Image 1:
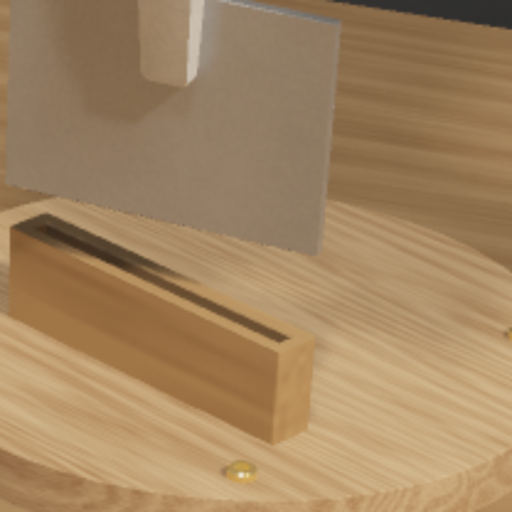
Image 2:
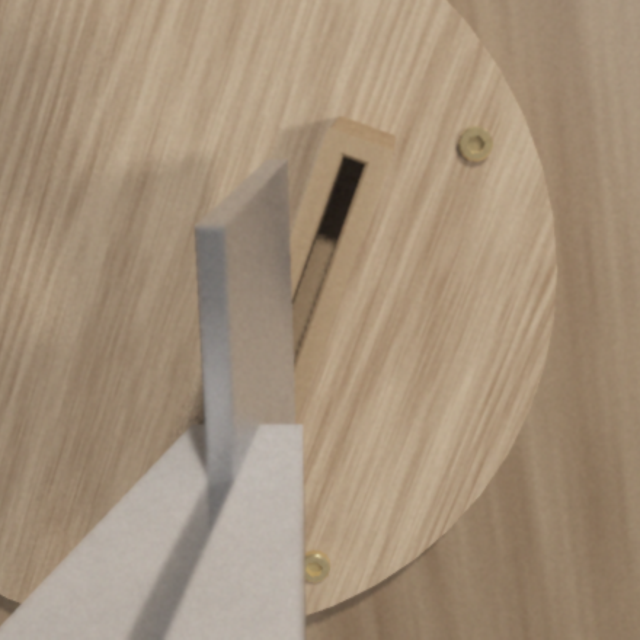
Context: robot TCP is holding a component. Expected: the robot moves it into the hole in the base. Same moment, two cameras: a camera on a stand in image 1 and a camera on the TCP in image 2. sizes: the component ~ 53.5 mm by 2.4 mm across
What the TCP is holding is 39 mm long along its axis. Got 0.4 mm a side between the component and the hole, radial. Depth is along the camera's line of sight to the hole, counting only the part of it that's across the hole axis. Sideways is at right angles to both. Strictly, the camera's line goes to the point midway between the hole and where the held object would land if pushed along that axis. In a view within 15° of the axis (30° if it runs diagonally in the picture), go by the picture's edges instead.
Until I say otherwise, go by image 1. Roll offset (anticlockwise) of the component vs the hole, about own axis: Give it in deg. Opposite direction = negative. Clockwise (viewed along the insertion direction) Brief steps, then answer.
Across its leading end, its midline runs from (8, 182) to (319, 254)
Matched to the hole, that would run from (42, 164) to (288, 275)
So it's rolled about 20° anticlockwise
So: 20

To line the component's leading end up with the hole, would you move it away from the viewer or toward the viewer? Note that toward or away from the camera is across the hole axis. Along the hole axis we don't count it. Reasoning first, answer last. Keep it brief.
Image 1: leading end at (161, 218), hole at (159, 280)
Image 2: leading end at (284, 379), hole at (285, 352)
Let g be the gap along the axis, d the offset away from image 1's camera, and s the offset to the right in image 1
s ≈ -0.1 mm
In image 1 it looks 9.8 mm out along the axis: 0.9 g + 0.44 d = 9.8
In image 2 it looks 1.1 mm across the axis (right is positive): -0.72 d - 0.7 s = 1.1
Solving: g = 11.6 mm, d = -1.4 mm
So: Away
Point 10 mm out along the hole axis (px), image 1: (162, 223)
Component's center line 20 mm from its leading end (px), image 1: (168, 100)
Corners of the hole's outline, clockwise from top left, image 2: (342, 156), (365, 164), (233, 532), (212, 525)
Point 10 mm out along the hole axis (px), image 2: (275, 378)
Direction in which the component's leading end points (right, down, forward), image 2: [0.00, -0.22, 0.98]
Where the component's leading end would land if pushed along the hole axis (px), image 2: (296, 349)
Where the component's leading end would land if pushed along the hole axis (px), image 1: (158, 284)

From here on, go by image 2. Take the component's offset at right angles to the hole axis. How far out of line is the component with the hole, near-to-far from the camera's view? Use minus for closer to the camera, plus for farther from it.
-0.9 mm
